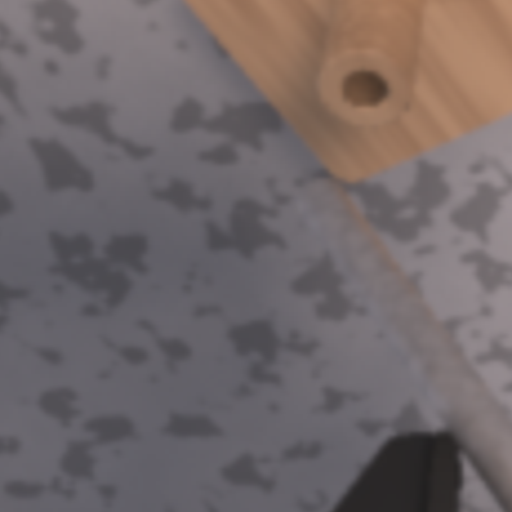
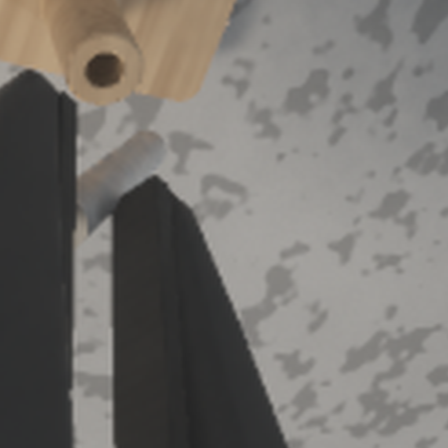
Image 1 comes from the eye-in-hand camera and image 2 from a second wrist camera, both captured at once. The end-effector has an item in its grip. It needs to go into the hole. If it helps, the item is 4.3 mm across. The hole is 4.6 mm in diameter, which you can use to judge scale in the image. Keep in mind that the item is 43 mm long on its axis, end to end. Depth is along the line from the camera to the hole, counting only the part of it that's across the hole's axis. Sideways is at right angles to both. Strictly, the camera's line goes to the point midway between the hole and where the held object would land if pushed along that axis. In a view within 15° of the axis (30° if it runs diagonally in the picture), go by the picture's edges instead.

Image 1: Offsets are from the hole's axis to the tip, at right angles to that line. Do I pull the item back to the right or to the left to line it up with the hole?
right
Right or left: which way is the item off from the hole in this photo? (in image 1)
It's off to the left.
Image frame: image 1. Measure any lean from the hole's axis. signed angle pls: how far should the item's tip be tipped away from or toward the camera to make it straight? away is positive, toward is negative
-8°
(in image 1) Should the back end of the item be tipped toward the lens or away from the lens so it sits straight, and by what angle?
Away from the lens, 8°
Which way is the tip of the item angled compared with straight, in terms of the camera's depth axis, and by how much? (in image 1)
Away from the camera, 8°
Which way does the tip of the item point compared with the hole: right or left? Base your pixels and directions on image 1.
Left
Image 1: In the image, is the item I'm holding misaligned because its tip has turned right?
No
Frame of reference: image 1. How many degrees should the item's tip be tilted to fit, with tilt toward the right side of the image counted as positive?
30°
